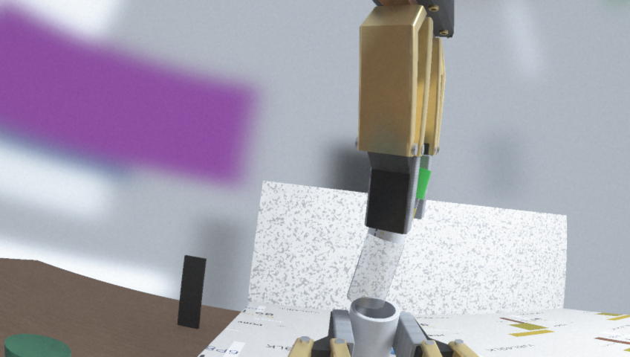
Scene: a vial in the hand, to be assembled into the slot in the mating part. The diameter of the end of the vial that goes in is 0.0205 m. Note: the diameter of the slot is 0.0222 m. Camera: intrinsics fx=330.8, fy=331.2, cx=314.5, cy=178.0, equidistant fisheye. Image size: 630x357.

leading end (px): x=364, y=301
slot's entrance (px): x=375, y=308
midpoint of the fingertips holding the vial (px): x=397, y=221
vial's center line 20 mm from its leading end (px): x=376, y=267
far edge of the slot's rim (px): x=376, y=298
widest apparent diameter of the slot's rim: 41 px
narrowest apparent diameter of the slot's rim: 20 px
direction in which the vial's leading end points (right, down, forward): [-0.27, 0.96, 0.06]
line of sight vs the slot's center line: 61°
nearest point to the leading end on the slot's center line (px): x=375, y=304
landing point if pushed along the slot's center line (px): x=363, y=304
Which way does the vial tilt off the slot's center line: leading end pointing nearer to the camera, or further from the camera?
nearer
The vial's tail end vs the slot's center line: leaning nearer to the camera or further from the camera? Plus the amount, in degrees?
6° further
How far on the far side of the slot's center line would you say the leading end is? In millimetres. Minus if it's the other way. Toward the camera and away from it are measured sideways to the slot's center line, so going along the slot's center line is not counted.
+2
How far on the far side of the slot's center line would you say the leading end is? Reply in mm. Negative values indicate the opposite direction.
+2
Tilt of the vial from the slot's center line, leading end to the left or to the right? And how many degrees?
10° left
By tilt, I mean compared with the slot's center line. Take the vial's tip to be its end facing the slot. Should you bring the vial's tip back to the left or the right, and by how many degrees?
The right, 10°
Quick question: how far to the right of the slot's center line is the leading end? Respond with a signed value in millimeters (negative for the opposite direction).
-6
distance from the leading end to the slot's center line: 7 mm
